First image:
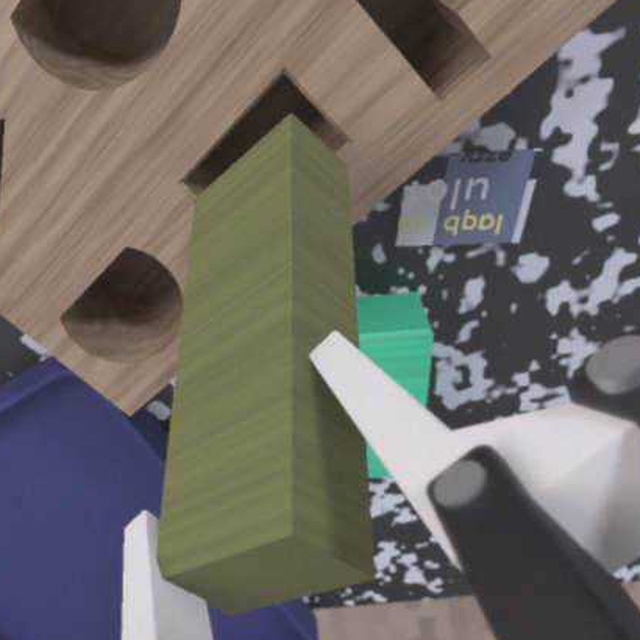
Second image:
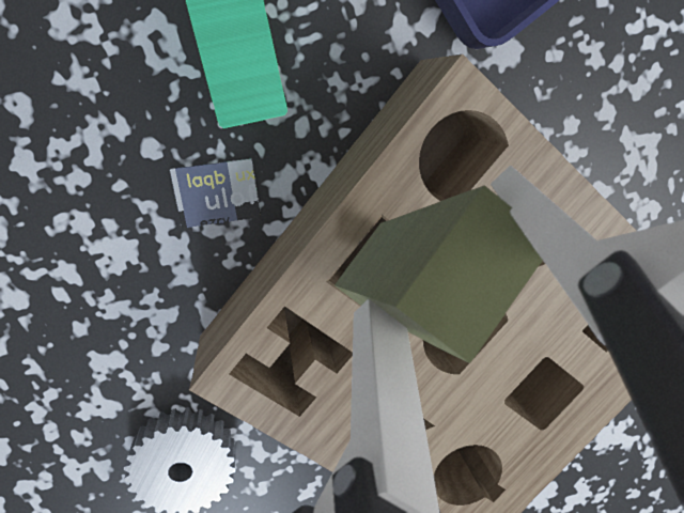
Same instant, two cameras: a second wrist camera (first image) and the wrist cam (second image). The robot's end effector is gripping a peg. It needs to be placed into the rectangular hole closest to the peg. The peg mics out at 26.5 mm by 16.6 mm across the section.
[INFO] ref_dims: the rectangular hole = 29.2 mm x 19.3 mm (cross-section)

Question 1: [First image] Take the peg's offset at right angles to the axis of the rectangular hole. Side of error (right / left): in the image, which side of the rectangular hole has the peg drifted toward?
Right

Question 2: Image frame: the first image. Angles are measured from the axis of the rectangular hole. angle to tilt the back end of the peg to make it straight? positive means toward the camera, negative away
+19°

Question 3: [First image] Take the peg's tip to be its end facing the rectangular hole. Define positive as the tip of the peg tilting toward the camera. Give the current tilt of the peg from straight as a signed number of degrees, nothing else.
19

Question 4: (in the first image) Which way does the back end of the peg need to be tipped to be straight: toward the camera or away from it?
The back end needs to be tipped toward the camera.

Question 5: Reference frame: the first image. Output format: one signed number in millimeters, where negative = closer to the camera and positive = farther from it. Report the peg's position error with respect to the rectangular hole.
1.6

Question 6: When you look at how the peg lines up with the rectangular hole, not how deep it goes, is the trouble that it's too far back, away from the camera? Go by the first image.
Yes

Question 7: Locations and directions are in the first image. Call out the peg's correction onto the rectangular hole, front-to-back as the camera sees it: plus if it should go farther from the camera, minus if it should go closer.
-1.6 mm
